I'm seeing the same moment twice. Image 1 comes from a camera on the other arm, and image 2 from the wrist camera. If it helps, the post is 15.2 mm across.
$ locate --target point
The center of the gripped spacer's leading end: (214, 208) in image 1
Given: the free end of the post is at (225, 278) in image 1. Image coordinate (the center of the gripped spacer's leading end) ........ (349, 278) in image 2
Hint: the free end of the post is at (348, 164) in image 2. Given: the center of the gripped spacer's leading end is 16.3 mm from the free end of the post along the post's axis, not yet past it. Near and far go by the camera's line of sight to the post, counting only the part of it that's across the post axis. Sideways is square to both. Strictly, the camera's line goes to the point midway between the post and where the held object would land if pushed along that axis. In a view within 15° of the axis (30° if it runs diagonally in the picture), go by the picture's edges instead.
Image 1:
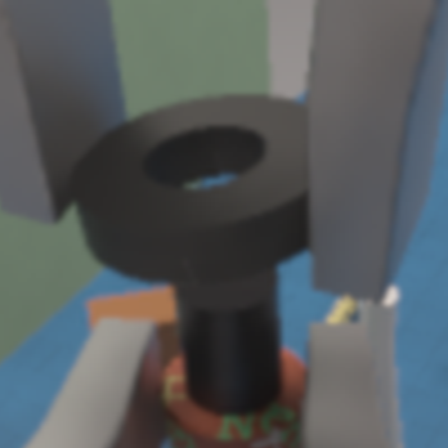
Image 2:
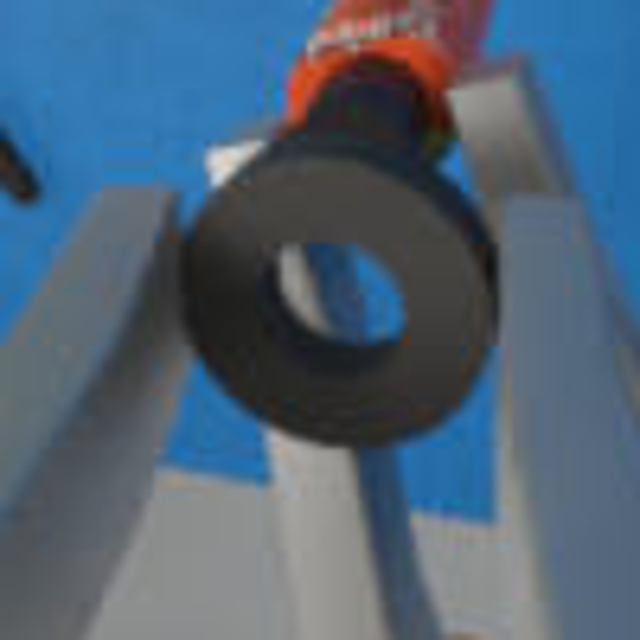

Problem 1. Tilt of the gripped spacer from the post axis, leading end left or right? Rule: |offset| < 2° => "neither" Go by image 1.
right
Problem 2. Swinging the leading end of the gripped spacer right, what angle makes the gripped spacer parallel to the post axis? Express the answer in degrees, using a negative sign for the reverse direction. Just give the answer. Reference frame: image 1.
-5
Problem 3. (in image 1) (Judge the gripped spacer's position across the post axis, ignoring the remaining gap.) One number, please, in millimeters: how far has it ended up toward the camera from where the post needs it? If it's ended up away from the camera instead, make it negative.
+7 mm
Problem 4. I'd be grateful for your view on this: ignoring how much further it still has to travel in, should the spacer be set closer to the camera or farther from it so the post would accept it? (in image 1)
farther
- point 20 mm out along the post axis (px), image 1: (215, 154)
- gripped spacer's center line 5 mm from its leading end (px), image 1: (208, 174)
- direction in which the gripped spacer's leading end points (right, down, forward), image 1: [0.10, 0.88, 0.46]
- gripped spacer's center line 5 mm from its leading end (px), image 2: (337, 298)
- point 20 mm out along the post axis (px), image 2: (317, 234)
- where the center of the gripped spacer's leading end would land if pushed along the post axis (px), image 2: (371, 218)
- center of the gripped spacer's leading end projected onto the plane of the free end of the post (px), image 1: (223, 310)
